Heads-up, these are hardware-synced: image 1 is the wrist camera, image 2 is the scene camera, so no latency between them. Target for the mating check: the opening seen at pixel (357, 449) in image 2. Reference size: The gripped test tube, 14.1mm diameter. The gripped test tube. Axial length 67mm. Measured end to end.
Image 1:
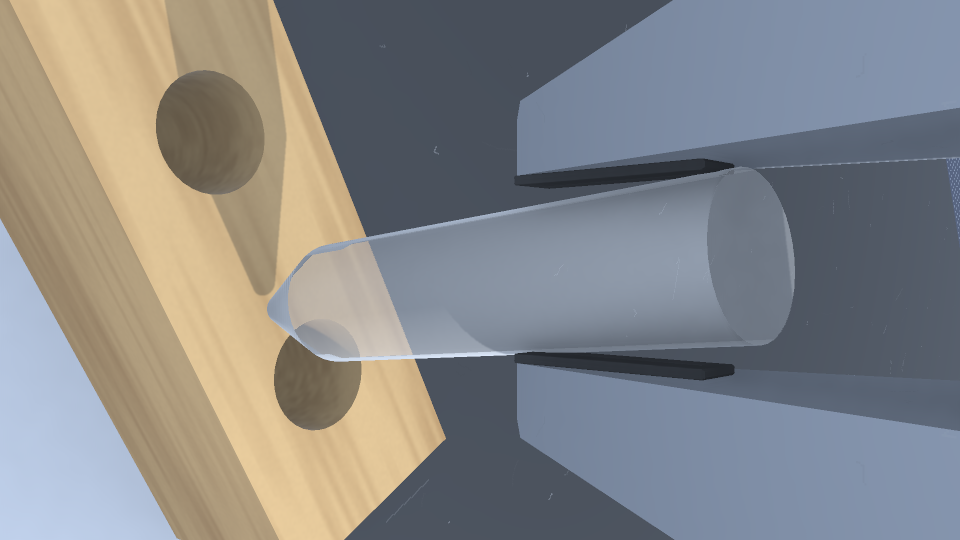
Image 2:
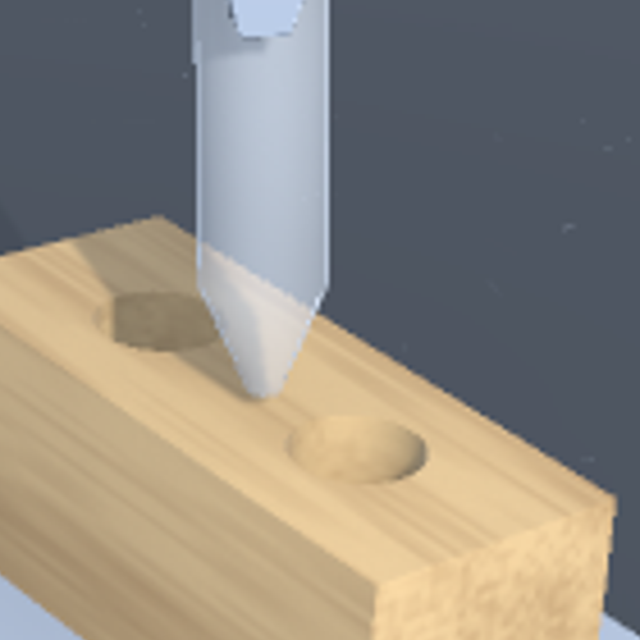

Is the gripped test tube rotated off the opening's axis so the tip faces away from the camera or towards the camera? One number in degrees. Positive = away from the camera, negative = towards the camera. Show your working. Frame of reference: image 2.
If it were straight, the gripped test tube would be seen about 63° from end-on
It's seen about 67° from end-on
Its tail end leans 67 - 63 = 4° away from the camera, so its tip points towards the camera
Answer: -4
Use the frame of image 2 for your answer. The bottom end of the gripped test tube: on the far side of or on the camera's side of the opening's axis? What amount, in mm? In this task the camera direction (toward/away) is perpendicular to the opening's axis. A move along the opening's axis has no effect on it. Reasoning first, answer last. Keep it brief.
Image 2: tip at [264, 390], opening at [357, 449]
Image 1: tip at [278, 309], opening at [319, 374]
Let g be the gap along the axis, d the offset away from image 2's camera, and s the offset to the right in image 2
s ≈ -10.5 mm
In image 2 it looks 5.5 mm out along the axis: 0.88 g + 0.47 d + 0.01 s = 5.5
In image 1 it looks -7.7 mm across the axis (down is positive): -1.0 d + 0.04 s = -7.7
Solving: g = 2.5 mm, d = 7.3 mm
Answer: 7.3 mm to the far side
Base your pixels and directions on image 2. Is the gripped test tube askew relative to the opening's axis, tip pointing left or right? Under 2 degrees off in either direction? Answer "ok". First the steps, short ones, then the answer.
Tip at [264, 390]
30 mm back along its center line: [262, 129]
If it were straight, that would be at [284, 138]
The difference has a component of 22.5 px left
At about 9.46 px/mm, that's 22.5 / 9.46 = 2.4 mm
Its tail end leans asin(2.4 / 30) = 5° that way, so its tip points right
Answer: right
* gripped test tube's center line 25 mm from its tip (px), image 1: [405, 294]
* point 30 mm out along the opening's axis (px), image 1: [484, 393]
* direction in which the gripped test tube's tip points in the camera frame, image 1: [-0.72, 0.09, 0.69]
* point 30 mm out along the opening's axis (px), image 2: [380, 195]
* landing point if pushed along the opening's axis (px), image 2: [262, 410]
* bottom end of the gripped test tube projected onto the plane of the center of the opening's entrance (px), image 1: [267, 308]
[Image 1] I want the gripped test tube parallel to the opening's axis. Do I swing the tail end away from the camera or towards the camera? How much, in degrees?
4 degrees away
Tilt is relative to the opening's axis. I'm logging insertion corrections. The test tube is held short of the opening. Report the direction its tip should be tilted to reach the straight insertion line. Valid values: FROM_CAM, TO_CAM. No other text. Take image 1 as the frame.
TO_CAM
